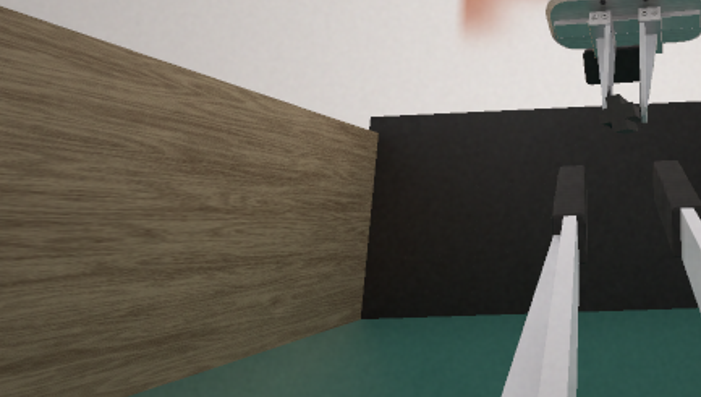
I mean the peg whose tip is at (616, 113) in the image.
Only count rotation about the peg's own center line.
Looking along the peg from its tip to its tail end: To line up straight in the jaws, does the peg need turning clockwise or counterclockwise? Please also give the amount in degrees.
Clockwise, 11°
